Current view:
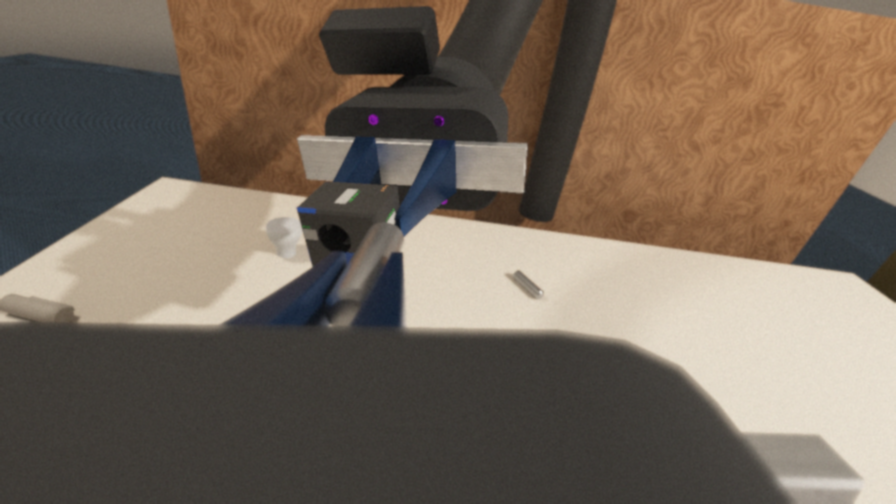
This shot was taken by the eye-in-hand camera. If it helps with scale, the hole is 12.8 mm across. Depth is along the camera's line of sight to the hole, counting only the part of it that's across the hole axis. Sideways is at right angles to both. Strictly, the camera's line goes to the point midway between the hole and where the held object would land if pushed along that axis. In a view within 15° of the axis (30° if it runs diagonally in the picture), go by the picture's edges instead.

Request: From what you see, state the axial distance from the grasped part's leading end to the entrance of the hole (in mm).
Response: 8.0
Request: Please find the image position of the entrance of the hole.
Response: [334, 239]
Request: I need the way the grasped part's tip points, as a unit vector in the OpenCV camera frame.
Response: [0.05, -0.39, 0.92]
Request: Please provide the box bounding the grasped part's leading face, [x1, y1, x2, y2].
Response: [372, 225, 399, 250]
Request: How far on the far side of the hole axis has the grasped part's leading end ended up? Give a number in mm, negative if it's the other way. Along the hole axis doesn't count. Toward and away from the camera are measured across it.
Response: -20.7
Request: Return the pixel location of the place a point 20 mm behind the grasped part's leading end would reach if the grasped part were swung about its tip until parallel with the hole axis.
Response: [361, 276]
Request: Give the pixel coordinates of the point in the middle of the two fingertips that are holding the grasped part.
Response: [369, 267]
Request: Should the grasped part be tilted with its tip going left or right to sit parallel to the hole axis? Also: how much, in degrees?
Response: 2° right
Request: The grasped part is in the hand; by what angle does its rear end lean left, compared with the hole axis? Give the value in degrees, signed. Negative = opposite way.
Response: -2
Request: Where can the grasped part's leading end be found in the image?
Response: [386, 238]
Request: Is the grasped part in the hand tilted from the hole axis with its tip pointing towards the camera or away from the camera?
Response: Away
